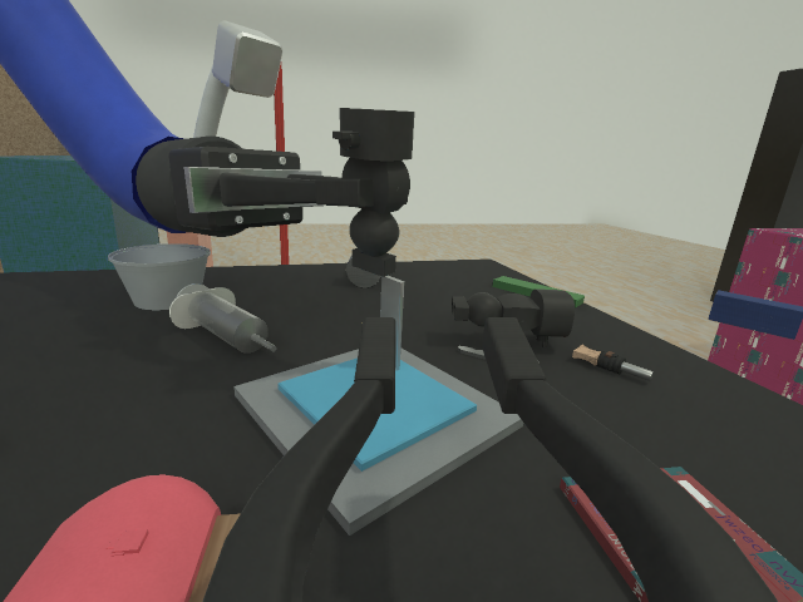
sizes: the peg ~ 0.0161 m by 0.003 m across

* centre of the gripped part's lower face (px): (373, 269)
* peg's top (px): (392, 278)
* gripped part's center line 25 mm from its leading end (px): (374, 222)
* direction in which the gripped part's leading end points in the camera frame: [-0.05, 0.91, 0.41]
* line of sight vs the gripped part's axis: 69°
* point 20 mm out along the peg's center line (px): (394, 240)
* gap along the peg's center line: 3.7 mm
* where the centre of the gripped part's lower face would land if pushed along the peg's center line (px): (373, 276)

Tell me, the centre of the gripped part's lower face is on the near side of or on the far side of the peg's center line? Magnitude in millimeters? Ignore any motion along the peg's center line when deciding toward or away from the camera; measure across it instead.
Can't tell exactly from this view: probably between 1.0 mm to the near side and 9.0 mm to the far side. I'd look again from closer, or from another side.

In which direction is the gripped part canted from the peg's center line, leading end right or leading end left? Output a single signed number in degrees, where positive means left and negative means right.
0

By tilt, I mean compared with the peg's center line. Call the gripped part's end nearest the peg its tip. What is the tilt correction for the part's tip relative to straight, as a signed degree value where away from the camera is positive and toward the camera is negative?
-6°

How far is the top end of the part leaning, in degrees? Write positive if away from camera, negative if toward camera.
-6°

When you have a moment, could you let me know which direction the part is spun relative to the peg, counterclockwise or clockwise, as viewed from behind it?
Counterclockwise

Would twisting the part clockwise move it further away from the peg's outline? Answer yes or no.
No
